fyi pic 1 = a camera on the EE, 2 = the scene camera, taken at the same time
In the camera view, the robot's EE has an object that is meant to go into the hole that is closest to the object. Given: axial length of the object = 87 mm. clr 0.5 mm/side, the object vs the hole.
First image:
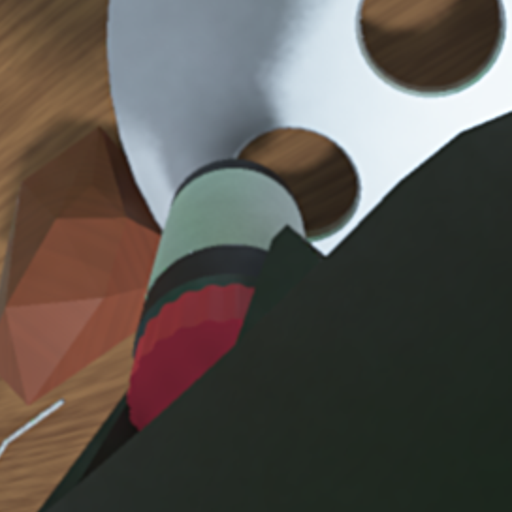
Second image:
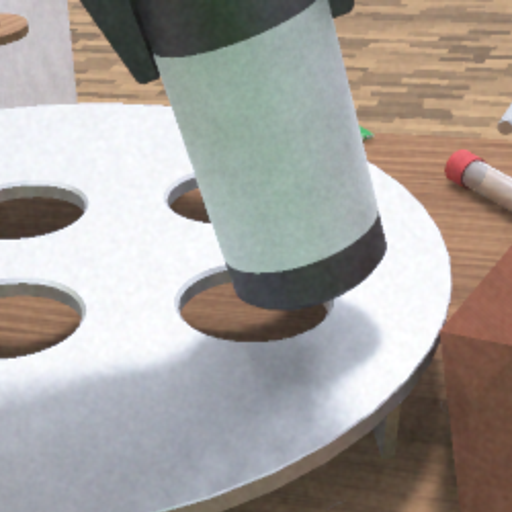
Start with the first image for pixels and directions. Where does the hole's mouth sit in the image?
(293, 187)
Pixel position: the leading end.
(234, 218)
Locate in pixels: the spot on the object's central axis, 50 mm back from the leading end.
(232, 302)
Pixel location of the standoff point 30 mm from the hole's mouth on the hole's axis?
(277, 246)
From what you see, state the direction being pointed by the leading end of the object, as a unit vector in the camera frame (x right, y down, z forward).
[0.02, -0.22, 0.97]
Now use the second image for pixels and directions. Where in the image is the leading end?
(311, 272)
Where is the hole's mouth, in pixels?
(253, 299)
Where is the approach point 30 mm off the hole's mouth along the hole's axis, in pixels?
(254, 185)
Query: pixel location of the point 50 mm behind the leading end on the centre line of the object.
(250, 64)
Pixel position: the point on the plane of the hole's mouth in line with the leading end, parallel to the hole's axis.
(308, 316)
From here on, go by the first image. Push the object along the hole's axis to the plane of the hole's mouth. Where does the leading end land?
(242, 196)
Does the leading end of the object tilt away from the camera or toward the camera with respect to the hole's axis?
Away
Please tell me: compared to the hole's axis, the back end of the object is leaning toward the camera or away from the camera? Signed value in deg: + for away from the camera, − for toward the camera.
-15
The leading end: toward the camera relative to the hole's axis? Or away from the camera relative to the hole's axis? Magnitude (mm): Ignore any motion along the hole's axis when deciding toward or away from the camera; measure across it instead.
Away, 8.5 mm
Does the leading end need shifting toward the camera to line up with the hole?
Yes
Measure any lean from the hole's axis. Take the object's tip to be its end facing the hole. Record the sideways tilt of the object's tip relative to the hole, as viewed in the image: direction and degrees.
Left, 8°
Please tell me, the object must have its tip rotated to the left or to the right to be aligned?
To the right.
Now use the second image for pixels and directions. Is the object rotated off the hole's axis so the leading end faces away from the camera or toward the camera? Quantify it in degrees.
Toward, 1°
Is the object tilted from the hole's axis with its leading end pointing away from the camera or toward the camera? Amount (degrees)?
Toward, 1°
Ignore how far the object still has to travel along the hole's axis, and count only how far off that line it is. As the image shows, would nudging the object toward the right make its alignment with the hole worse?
Yes
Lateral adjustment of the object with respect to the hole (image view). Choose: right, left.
Left
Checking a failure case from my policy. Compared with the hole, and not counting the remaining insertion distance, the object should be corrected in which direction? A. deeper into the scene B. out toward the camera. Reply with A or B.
A
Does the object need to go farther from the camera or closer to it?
Farther from the camera, by 8.0 mm.
